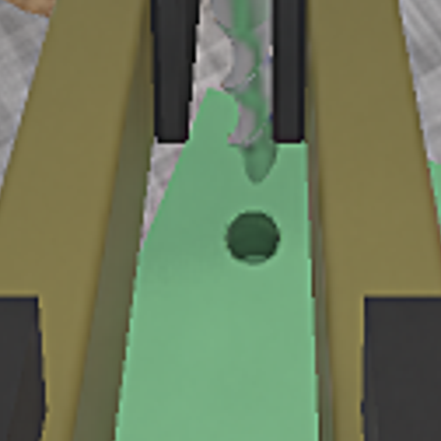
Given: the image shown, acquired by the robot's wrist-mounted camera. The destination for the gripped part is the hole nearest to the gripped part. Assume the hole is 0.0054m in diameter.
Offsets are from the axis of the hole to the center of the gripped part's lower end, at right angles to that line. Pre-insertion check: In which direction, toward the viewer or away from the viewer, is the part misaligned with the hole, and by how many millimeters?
Away from the viewer, 4.8 mm
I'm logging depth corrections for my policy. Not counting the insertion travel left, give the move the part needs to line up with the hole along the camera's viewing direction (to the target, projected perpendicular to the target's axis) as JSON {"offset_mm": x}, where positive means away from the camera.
{"offset_mm": -4.8}
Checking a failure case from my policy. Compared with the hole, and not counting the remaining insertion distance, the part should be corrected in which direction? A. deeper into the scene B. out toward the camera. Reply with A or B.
B
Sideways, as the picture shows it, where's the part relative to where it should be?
Too far right
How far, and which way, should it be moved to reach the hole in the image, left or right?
0.7 mm left
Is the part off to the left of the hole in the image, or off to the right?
It's off to the right.
